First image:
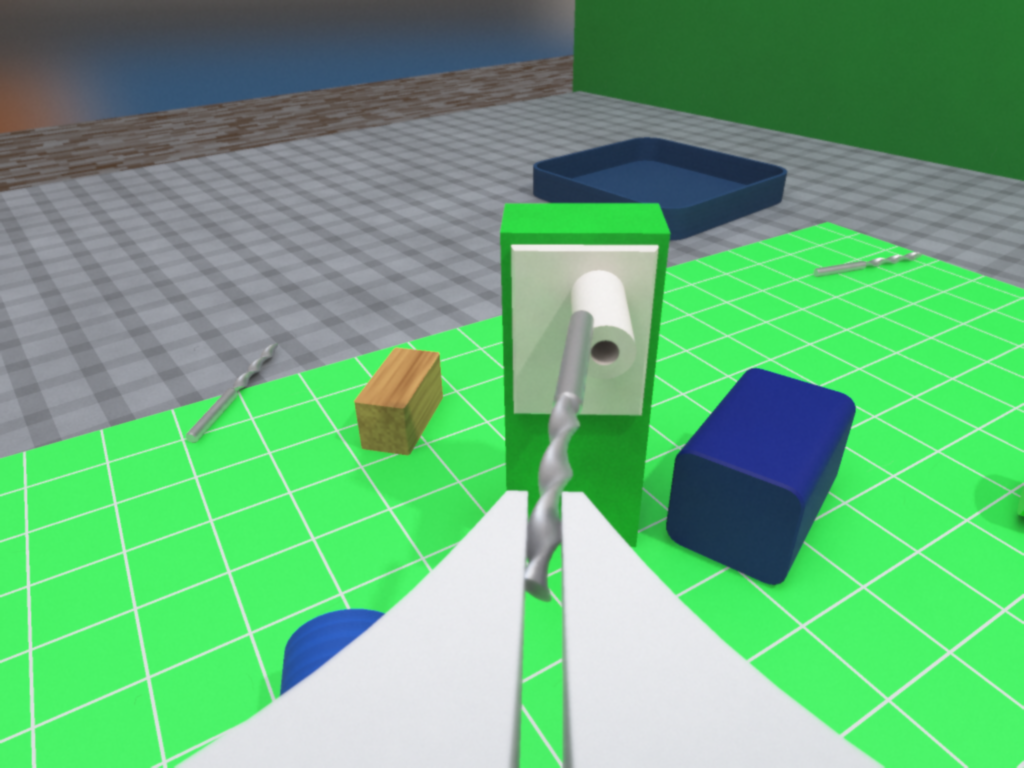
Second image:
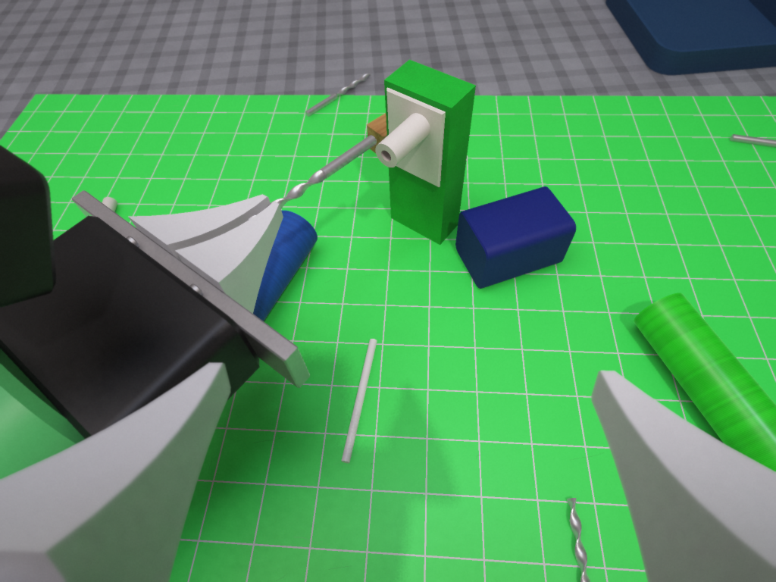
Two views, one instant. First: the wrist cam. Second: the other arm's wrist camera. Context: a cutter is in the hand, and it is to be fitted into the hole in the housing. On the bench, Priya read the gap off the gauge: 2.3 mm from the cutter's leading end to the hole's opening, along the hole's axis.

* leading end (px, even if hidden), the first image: [582, 320]
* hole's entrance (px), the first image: [604, 352]
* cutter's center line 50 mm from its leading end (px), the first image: [553, 488]
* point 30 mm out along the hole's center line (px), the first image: [616, 444]
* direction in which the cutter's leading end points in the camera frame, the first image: [0.16, -0.51, 0.84]
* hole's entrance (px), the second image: [386, 155]
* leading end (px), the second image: [373, 139]
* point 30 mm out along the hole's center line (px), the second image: [343, 194]
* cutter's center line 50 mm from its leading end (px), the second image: [286, 199]
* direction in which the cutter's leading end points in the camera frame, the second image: [0.69, -0.61, 0.39]
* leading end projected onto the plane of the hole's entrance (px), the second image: [376, 136]
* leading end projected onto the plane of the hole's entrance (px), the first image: [582, 314]

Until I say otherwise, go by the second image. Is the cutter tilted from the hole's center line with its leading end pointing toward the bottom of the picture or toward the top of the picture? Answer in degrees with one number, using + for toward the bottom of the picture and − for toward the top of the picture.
6

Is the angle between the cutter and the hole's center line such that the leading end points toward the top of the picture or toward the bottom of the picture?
down

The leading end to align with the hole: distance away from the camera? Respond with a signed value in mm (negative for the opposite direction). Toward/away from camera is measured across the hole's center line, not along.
4

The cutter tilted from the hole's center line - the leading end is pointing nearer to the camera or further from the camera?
nearer

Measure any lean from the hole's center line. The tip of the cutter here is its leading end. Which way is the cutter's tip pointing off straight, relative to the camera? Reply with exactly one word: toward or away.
toward

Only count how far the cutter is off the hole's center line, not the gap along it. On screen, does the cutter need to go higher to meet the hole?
No

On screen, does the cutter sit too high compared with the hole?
Yes

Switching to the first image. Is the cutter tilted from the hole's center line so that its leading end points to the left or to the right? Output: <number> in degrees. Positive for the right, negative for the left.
6

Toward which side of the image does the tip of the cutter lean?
Right

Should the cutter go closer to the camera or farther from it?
Farther

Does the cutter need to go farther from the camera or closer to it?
Farther from the camera, by 9 mm.
